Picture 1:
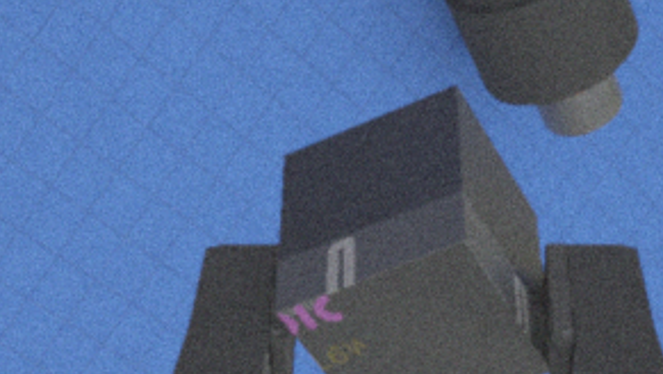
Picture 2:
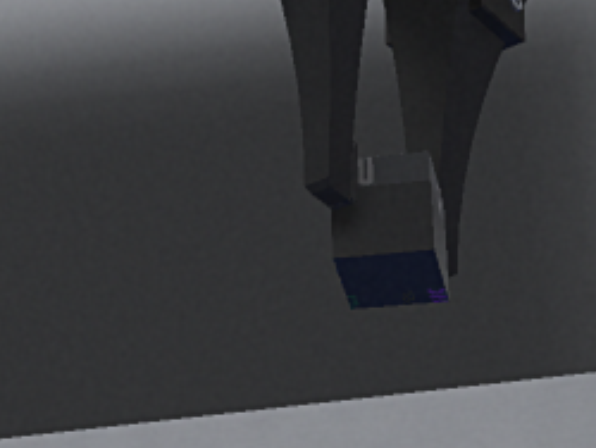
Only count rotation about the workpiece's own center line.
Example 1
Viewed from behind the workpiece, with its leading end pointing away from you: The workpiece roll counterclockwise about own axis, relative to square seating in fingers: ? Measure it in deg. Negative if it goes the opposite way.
27
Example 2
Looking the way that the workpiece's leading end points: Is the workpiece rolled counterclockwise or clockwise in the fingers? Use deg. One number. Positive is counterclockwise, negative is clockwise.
27
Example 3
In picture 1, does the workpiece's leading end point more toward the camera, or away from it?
away
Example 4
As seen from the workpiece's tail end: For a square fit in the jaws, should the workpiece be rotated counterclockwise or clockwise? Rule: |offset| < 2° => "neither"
clockwise
